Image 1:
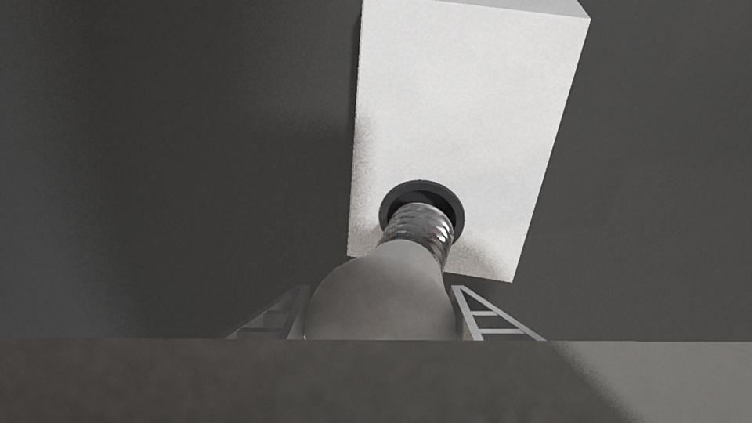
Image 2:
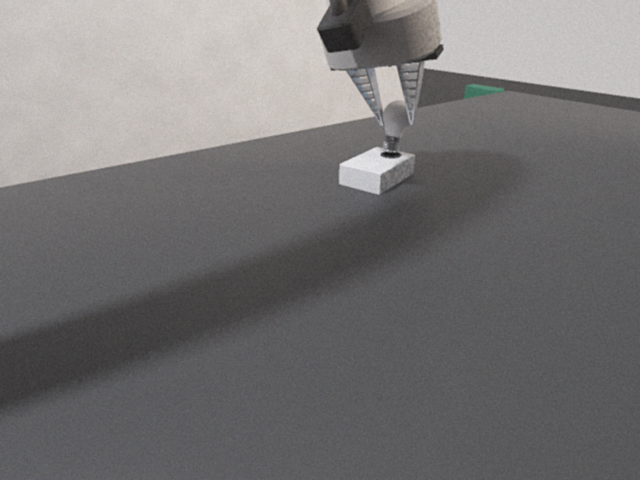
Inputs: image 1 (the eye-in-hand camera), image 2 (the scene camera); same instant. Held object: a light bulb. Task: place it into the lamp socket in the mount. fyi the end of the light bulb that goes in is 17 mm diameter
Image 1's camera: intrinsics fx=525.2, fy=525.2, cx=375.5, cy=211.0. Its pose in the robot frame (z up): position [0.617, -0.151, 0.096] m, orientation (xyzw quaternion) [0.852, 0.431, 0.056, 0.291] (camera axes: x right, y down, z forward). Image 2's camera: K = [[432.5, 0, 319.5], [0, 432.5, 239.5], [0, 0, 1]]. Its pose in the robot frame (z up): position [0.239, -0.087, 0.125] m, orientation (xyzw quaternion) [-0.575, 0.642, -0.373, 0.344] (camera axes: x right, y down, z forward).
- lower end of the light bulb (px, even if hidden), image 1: [421, 229]
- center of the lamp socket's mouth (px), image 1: [421, 220]
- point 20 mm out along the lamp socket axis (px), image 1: [413, 268]
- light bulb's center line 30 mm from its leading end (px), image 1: [388, 309]
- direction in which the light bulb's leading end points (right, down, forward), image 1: [0.30, -0.53, 0.79]
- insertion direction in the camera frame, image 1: [0.16, -0.54, 0.82]
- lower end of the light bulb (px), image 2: [390, 149]
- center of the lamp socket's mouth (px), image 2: [390, 154]
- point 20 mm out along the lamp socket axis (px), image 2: [392, 135]
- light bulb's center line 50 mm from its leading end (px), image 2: [400, 101]
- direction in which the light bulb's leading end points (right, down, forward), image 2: [-0.11, 0.83, 0.55]
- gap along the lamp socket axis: 5 mm
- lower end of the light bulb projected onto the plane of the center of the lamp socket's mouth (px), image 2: [390, 154]
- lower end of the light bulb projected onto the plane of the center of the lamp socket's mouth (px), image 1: [423, 218]
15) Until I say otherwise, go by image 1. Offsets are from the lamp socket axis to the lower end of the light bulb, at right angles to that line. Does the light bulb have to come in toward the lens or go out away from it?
out
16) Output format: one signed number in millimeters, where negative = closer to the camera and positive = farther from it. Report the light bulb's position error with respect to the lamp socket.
-1
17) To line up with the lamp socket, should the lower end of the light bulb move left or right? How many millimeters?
0 mm
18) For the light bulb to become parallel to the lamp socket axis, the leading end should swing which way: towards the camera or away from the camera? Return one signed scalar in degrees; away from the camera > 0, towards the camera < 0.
1
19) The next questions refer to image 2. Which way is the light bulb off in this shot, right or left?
It's off to the left.
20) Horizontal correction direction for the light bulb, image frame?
right
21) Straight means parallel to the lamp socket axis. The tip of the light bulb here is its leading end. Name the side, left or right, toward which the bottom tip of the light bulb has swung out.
left
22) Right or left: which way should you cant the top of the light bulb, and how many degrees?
Left, 8 degrees
